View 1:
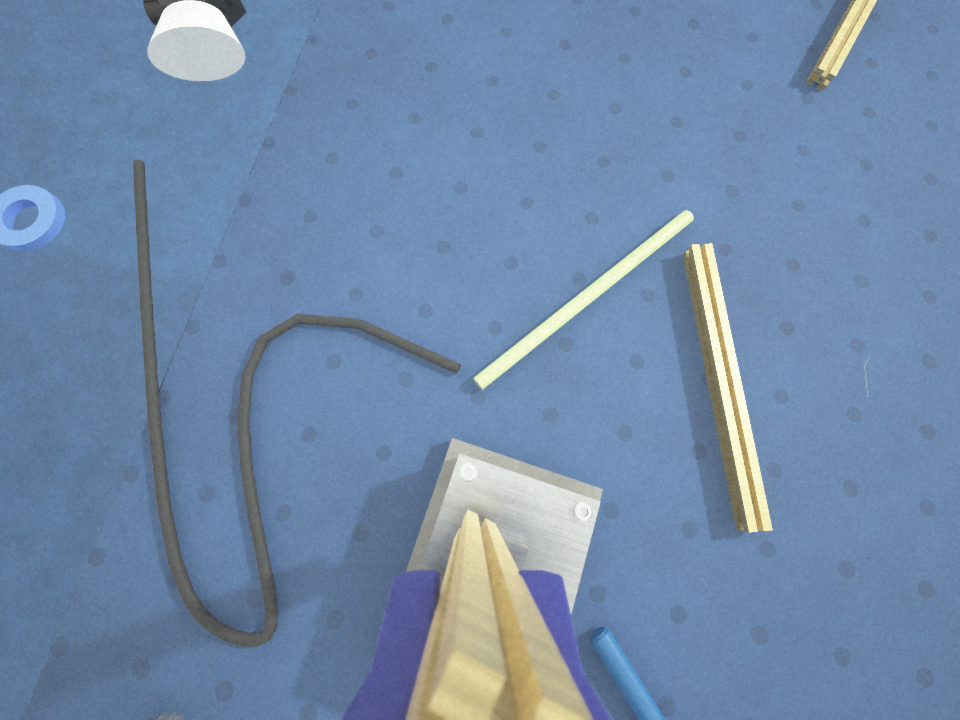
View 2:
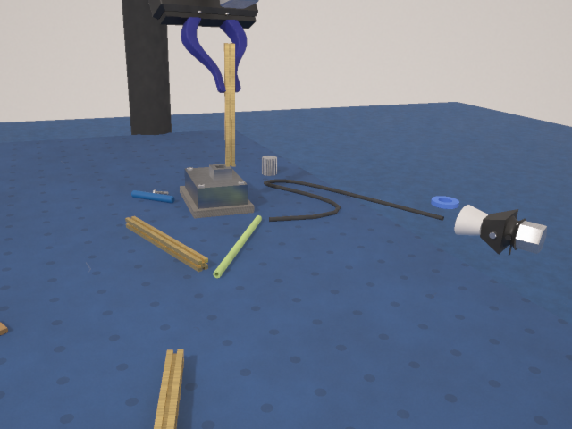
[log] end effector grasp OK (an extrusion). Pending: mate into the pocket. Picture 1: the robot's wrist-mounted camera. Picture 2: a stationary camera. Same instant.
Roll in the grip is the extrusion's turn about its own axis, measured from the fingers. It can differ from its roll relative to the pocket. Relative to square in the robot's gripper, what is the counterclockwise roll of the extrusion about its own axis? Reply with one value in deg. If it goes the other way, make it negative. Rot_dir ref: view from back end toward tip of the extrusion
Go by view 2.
-26

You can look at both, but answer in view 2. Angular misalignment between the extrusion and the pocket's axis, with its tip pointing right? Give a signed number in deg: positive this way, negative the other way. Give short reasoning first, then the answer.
Tip at (230, 165)
50 mm back along its center line: (229, 120)
If it were straight, that would be at (229, 120)
The difference has a component of 0.0 px left
At about 0.93 px/mm, that's 0.0 / 0.93 = 0.0 mm
Its back end leans asin(0.0 / 50) = 0° that way
So: 0

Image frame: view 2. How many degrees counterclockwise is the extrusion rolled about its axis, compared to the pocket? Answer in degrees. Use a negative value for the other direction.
-7

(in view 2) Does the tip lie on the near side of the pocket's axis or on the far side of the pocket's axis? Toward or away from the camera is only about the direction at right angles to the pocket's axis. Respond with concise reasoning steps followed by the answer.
Tip at (230, 165), pocket at (220, 166)
Gap along the axis ≈ 3.9 mm
Pushed straight in, it lands at (230, 168)
Its miss has a component of 2.0 px to the near side
Scale that way ≈ 0.24 px/mm
Offset = 2.0 / 0.24 = 8.3 mm
So: near side
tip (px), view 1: (474, 530)
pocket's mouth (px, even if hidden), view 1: (488, 570)
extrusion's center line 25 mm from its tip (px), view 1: (475, 540)
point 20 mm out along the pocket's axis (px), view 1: (490, 584)
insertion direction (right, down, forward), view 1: [-0.03, 0.24, 0.97]
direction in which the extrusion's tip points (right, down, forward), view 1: [-0.03, 0.24, 0.97]
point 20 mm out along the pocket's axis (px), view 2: (220, 149)
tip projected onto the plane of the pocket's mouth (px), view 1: (474, 529)
